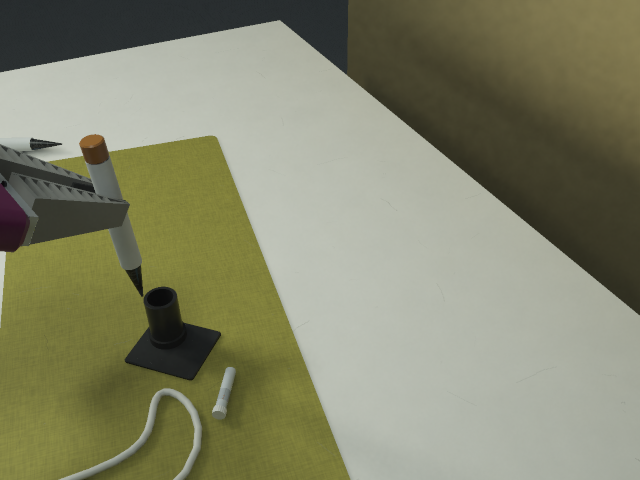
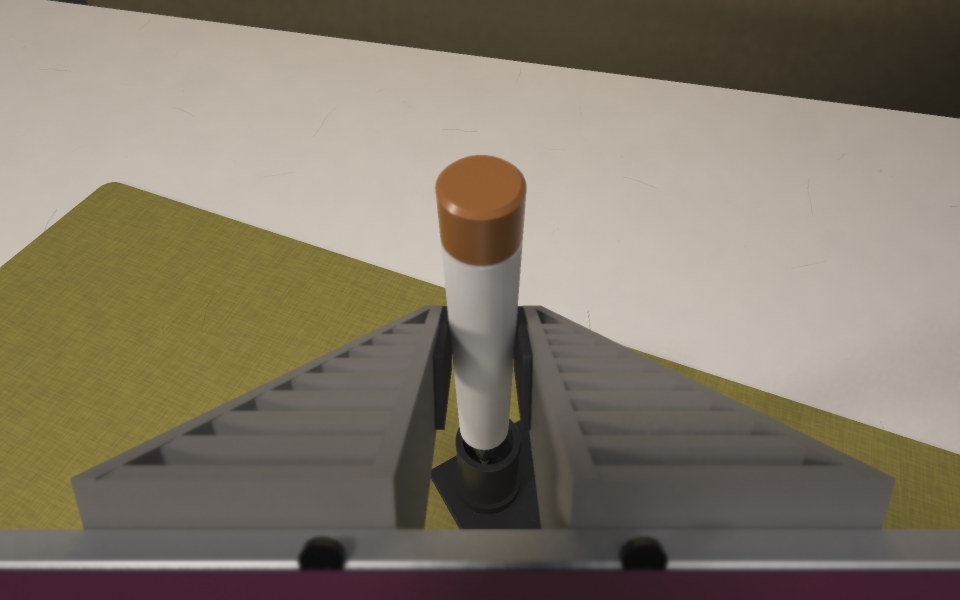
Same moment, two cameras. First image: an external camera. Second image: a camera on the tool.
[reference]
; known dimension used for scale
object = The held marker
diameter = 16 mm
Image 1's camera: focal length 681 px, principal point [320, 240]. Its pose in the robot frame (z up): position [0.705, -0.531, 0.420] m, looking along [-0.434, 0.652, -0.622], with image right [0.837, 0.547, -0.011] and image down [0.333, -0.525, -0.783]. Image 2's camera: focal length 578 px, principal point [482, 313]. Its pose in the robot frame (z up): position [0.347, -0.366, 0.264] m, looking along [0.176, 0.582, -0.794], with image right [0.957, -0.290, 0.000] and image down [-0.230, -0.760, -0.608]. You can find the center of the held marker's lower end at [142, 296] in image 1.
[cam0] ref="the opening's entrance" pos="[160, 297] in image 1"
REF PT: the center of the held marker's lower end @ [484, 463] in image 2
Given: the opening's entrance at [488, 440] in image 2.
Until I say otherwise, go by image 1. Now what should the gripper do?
Tilt the held marker's upper end 3° to the right, pivoting on its leading end. Move the held marker 13 mm to the right and 3 mm further from the camera. Then guide it straight in.
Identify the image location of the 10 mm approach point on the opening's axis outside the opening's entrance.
[158, 288]
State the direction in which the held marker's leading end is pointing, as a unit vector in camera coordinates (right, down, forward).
[0.06, 0.76, 0.65]
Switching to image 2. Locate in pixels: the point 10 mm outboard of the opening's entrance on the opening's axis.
[488, 429]
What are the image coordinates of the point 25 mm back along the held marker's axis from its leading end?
[484, 438]
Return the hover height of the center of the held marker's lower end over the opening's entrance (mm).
9
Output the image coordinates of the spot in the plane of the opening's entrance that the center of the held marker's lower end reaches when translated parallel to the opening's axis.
[484, 472]
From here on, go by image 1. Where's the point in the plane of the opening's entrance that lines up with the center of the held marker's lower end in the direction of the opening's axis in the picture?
[144, 304]
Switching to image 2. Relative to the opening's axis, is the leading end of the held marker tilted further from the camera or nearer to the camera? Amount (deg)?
4° further
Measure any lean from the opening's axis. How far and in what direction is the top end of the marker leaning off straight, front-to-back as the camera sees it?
4° toward the camera
